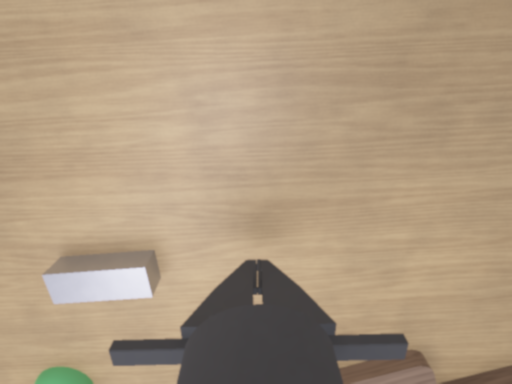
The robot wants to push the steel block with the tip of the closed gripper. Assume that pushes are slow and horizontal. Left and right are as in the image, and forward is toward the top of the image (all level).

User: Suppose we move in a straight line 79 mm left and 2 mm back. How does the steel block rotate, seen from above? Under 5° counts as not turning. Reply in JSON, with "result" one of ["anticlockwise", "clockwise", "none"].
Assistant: {"result": "anticlockwise"}
